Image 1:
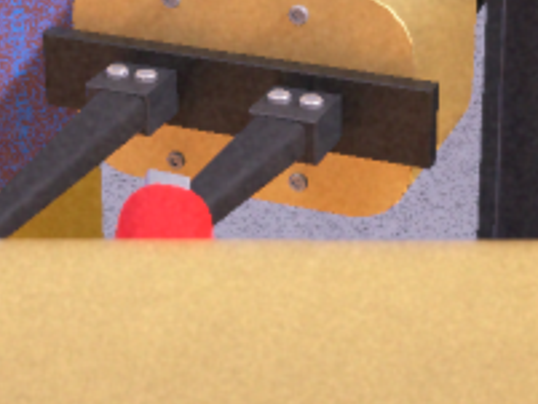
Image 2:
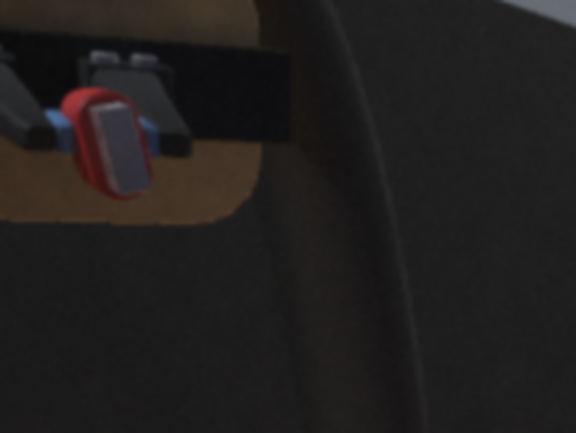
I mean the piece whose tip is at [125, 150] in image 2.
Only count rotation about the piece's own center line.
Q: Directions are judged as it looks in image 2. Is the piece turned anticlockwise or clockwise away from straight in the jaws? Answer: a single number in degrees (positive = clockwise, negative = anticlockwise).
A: -12
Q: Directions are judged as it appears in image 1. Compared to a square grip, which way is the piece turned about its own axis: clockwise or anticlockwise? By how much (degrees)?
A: clockwise, 12 deg
